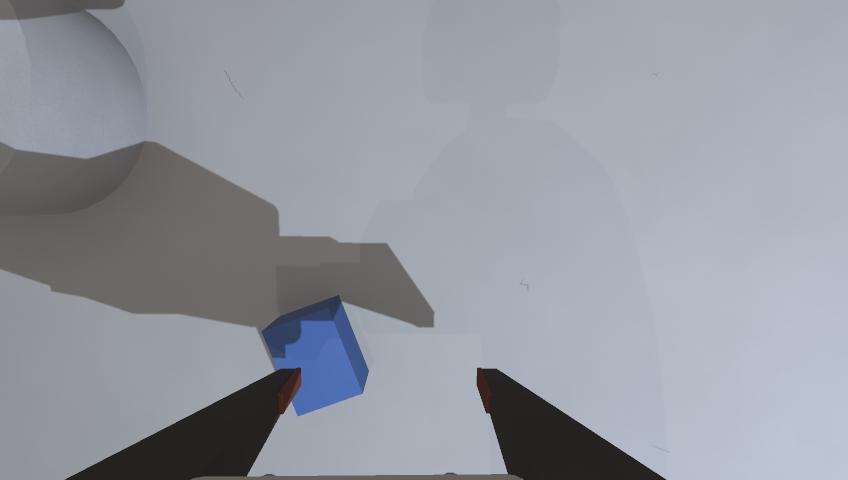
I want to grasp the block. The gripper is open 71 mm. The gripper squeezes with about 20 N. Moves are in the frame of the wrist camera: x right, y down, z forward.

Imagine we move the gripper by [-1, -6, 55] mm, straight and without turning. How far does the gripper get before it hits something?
About 15 mm

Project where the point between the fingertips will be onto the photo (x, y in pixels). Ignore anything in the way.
[397, 326]

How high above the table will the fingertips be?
-21 mm
